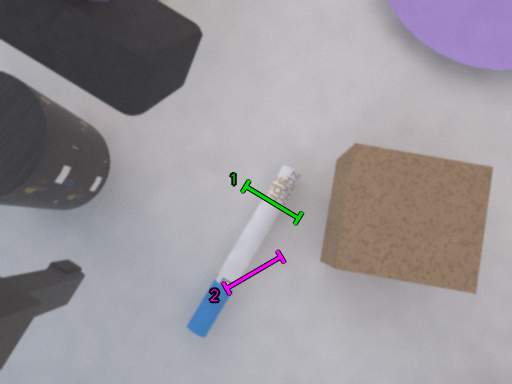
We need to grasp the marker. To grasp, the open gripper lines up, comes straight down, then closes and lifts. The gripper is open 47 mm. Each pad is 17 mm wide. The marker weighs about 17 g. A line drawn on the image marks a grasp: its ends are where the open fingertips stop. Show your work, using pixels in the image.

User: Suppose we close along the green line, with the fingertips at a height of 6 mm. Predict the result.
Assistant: Open fingertips: [245, 186] and [298, 218]
Way in: clear.
The fingers overlap it by 10 mm from their tips.
Width at the pads: 15 mm
Once gripped, the pads press on it head-on.
Weight: about 17 g
Center of mass: [244, 250], 42 mm horizontally from the middle of where it's gripped
The pads can hold that.
Answer: It's held firmly, and lifts cleanly.
